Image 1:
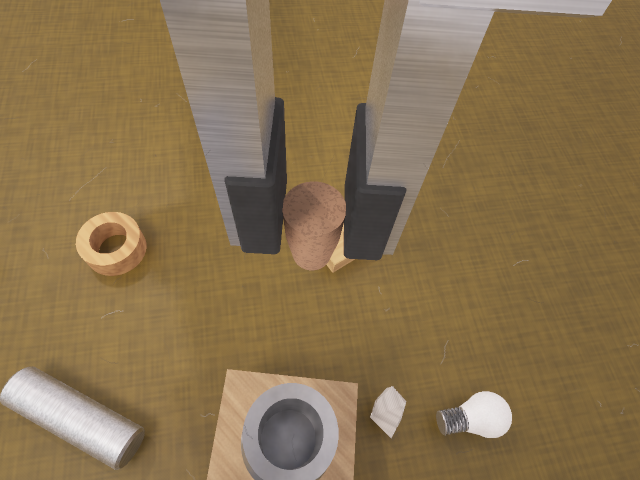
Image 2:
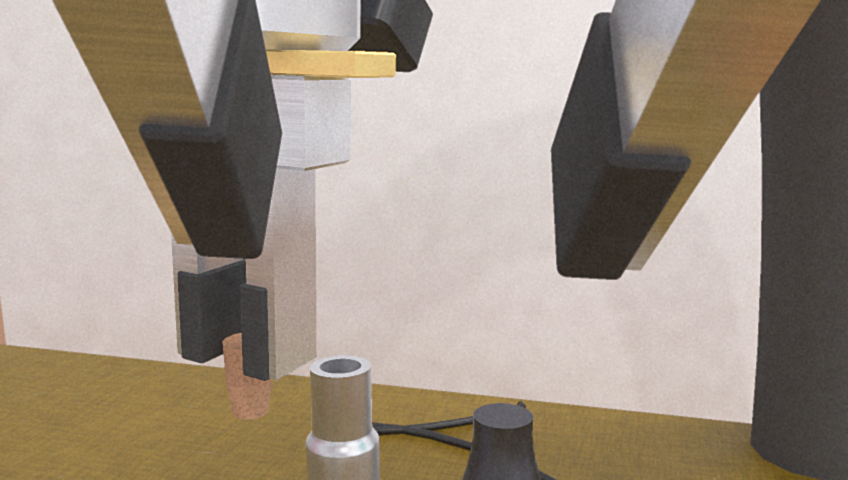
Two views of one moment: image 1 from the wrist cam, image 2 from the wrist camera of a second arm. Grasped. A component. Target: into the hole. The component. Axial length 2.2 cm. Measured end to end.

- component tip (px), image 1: (311, 253)
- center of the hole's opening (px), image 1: (290, 432)
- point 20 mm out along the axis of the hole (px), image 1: (294, 424)
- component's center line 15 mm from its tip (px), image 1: (313, 224)
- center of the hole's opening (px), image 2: (340, 365)
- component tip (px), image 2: (250, 411)
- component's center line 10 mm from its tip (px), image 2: (249, 380)
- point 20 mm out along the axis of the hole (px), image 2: (339, 310)
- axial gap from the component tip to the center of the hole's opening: 0.4 mm
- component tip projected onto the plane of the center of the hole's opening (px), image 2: (250, 412)
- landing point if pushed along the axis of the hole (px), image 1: (311, 253)
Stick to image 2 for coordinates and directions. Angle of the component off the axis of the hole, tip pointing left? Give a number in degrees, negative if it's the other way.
1
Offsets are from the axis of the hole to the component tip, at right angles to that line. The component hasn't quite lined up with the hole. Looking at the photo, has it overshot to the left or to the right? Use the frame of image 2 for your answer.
It has overshot to the left.
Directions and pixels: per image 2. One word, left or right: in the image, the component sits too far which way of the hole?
left
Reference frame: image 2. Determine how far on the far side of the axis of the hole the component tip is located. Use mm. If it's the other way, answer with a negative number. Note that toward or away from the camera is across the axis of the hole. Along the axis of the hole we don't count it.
-33.7
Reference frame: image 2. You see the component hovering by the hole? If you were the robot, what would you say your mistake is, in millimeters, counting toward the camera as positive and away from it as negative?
+33.7 mm
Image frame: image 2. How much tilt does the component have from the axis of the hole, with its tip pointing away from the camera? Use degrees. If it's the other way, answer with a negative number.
2
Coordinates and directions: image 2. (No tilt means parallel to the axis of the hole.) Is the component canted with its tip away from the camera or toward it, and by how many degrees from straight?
Tip away from the camera, 2°
